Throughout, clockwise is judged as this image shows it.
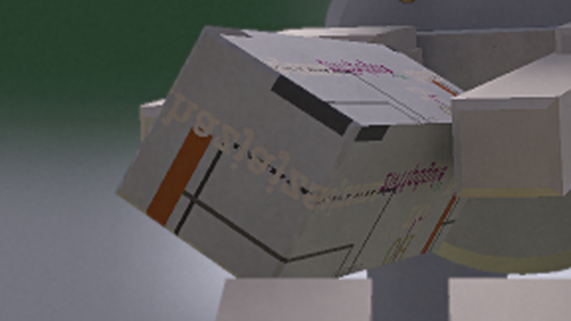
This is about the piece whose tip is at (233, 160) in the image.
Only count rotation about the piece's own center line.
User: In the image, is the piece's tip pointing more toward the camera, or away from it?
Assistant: Toward
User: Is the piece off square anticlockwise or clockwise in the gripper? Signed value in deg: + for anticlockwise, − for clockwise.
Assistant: -32
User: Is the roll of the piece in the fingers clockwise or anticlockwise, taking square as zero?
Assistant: Clockwise
